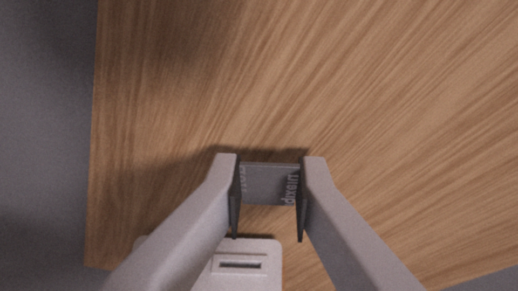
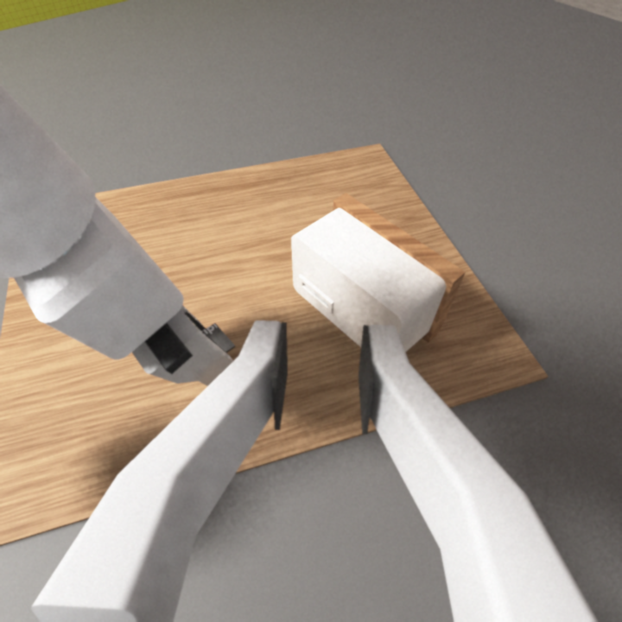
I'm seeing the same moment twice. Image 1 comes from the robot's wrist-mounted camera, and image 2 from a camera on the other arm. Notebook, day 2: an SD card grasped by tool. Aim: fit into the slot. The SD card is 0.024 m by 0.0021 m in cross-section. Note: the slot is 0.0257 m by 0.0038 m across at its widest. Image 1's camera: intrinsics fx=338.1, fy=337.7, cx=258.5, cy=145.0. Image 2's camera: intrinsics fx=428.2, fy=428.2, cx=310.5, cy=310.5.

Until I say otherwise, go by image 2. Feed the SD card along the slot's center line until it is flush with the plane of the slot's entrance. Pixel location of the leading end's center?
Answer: [297, 285]
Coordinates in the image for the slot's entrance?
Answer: [314, 294]
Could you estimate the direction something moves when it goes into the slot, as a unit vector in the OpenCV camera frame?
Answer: [0.74, -0.54, 0.41]
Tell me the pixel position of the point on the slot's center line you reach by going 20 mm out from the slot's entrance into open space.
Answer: [293, 309]
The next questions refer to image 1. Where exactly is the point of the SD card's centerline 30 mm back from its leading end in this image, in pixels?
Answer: [269, 167]
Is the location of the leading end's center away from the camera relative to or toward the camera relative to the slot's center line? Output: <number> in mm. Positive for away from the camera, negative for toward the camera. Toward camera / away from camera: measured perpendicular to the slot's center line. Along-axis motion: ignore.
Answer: 2.5
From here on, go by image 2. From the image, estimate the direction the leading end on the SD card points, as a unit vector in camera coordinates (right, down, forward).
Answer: [0.76, -0.50, 0.41]
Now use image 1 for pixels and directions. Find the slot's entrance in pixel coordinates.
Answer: [239, 264]
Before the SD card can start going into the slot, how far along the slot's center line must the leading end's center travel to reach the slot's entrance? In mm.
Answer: 64.8 mm
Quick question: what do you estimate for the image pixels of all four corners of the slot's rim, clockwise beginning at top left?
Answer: [219, 260], [260, 261], [260, 268], [218, 266]
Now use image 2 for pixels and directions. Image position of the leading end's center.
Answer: [225, 334]
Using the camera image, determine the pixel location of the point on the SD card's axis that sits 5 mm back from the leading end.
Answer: [218, 338]
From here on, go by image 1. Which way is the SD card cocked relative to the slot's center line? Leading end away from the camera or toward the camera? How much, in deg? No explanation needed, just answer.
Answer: away, 2°
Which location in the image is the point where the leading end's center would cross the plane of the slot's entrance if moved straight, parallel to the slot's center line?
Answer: [269, 256]
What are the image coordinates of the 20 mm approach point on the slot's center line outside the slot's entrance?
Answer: [236, 251]
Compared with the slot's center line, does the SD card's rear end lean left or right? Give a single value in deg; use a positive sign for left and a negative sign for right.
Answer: -2
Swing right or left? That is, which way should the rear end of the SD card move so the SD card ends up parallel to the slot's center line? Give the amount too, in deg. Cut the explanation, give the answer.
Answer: left, 2°
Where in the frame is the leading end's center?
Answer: [268, 203]
